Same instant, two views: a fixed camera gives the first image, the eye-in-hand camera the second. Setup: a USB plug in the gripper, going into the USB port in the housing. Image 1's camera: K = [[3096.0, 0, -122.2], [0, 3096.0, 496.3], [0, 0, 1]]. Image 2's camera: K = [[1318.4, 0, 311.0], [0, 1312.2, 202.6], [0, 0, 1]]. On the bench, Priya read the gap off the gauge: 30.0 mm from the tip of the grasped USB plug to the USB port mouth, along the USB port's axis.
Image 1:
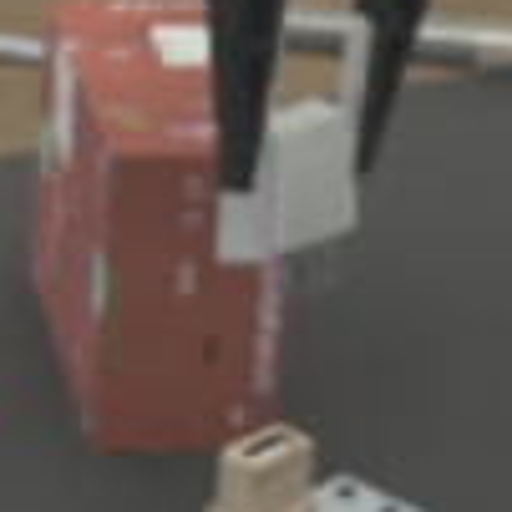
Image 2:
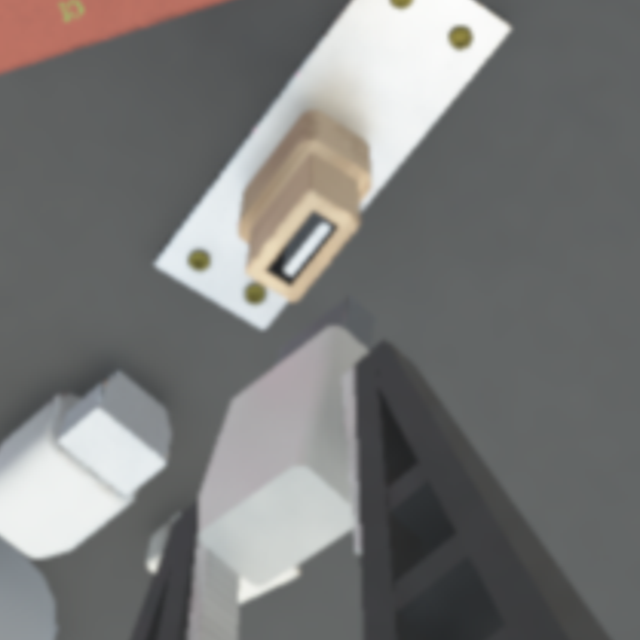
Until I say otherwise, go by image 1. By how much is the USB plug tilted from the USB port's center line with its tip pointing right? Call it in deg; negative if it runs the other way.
+7
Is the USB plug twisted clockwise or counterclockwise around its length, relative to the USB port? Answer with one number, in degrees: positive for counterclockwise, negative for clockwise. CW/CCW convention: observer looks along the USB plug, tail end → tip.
-10
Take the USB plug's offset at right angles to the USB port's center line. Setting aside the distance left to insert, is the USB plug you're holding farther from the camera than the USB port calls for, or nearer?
Farther
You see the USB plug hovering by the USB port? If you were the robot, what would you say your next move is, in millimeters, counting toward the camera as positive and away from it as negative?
+4.7 mm
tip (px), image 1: [305, 292]
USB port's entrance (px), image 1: [267, 445]
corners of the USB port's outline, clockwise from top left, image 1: [236, 451], [279, 430], [298, 440], [255, 460]
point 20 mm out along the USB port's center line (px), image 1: [276, 350]
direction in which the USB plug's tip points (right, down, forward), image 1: [0.11, 0.87, 0.48]
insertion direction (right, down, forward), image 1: [-0.02, 0.87, 0.49]
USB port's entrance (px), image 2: [301, 248]
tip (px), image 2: [327, 333]
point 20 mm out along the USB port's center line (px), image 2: [297, 323]
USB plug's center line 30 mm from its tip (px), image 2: [286, 496]
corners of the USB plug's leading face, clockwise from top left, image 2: [279, 347], [350, 293], [376, 318], [305, 371]
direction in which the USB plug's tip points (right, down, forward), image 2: [0.15, -0.46, 0.88]
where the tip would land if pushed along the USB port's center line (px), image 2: [329, 218]
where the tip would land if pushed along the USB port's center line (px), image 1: [291, 435]
